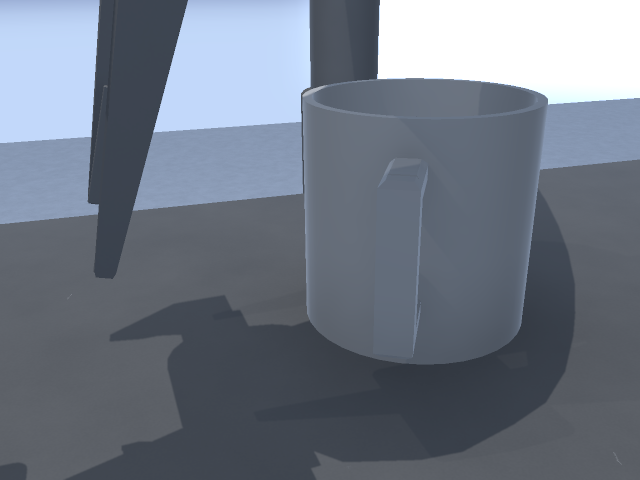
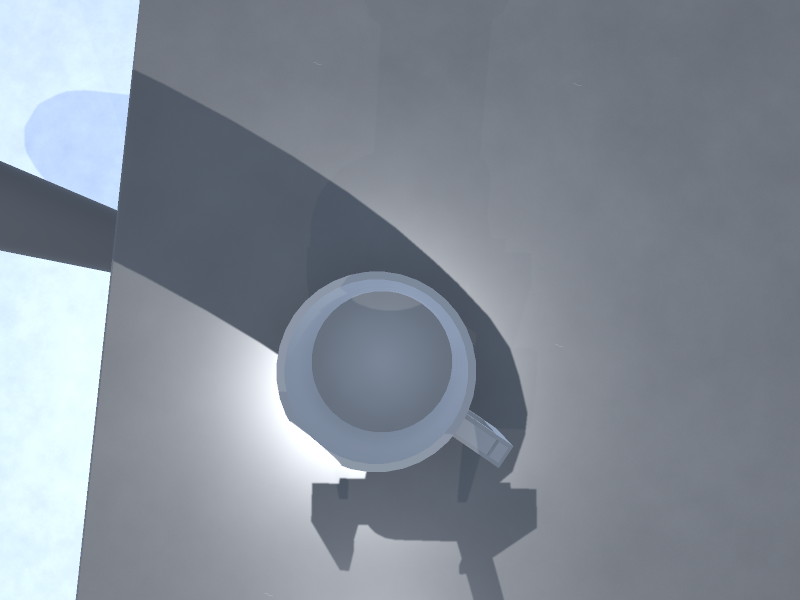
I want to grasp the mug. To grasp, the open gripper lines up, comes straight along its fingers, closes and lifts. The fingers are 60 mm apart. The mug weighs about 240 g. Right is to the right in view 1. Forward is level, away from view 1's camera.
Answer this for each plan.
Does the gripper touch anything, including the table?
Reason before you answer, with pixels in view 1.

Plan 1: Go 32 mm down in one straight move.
Path of the gripper's tip: (99, 233) to (112, 322)
Height above the table: 53 mm to 22 mm
Nothing is in the way.
Answer: No.
